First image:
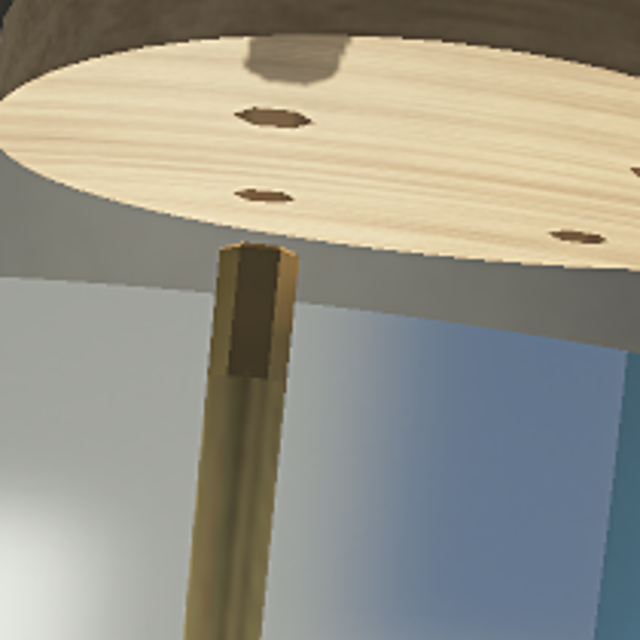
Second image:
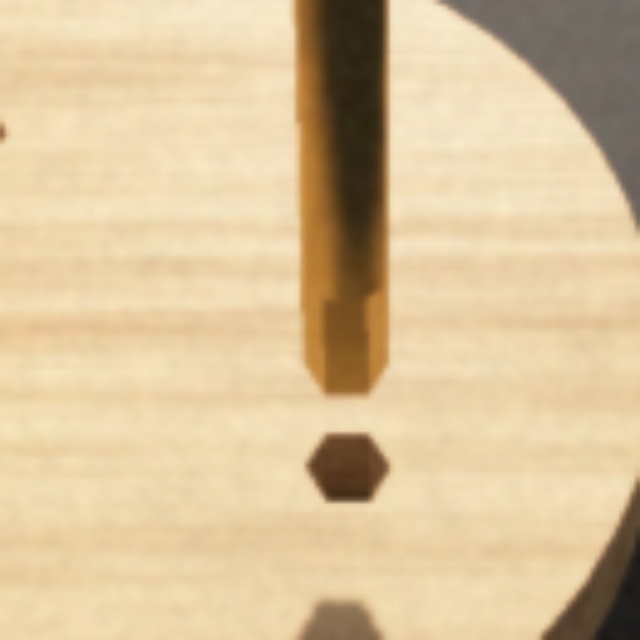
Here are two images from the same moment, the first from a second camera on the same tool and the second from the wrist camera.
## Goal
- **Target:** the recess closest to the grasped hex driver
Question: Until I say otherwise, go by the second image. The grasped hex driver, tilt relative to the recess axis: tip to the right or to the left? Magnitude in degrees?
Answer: Left, 0.1 deg
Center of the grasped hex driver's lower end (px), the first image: (260, 249)
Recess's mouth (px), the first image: (273, 118)
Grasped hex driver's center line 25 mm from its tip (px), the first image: (227, 580)
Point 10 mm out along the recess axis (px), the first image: (260, 245)
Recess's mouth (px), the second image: (347, 467)
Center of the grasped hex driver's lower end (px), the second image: (346, 366)
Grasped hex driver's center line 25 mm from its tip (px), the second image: (342, 100)
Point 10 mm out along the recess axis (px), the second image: (346, 370)
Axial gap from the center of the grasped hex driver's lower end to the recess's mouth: 10.3 mm
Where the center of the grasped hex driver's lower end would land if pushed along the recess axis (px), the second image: (347, 465)
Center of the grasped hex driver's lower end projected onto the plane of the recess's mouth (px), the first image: (273, 118)
